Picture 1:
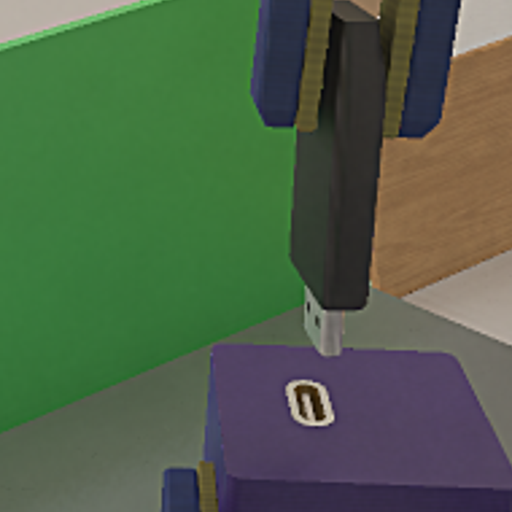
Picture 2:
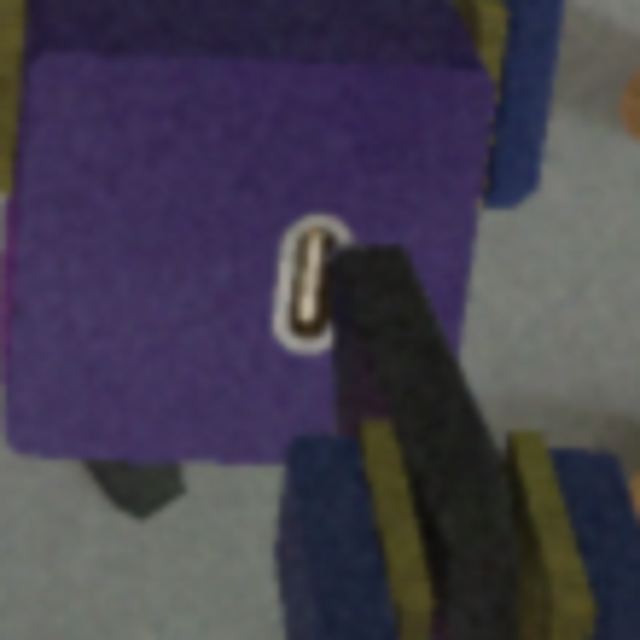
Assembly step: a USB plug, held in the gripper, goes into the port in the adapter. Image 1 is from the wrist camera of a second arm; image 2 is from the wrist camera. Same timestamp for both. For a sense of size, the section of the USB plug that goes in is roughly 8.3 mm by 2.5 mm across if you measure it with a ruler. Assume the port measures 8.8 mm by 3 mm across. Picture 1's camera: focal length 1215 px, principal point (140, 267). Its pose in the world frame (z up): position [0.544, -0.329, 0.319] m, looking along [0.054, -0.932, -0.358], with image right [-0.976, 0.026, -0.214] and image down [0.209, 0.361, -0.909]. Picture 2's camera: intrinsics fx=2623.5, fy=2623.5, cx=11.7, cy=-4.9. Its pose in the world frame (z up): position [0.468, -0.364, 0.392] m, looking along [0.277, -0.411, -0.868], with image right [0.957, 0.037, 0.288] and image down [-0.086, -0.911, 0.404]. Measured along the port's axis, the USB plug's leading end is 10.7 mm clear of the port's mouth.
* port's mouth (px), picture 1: (309, 402)
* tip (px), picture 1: (322, 340)
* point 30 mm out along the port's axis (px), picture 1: (337, 160)
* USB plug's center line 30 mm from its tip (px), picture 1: (341, 74)
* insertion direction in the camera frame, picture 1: [-0.05, 0.92, 0.40]
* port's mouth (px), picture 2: (313, 284)
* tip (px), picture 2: (349, 295)
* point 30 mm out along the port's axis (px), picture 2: (384, 528)
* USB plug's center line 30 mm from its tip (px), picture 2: (456, 560)
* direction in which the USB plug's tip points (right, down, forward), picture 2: [-0.07, -0.37, 0.93]
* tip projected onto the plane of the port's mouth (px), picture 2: (325, 220)
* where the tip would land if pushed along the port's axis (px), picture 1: (312, 424)

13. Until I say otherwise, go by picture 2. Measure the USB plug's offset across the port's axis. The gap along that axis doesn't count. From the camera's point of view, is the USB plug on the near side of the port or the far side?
The near side.

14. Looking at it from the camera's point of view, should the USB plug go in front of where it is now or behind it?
behind

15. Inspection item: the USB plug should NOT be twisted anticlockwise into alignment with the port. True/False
True

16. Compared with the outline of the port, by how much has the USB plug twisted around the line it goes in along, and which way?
Anticlockwise, 8°.

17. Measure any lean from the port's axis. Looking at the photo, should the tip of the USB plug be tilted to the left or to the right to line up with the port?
To the right.

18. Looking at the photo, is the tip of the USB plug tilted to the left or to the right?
To the left.

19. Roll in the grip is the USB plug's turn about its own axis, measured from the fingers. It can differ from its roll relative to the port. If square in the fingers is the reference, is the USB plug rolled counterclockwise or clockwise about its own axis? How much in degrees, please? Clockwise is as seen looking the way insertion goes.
counterclockwise, 8 deg

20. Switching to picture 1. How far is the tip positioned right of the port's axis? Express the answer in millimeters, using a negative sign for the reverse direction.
+0.6
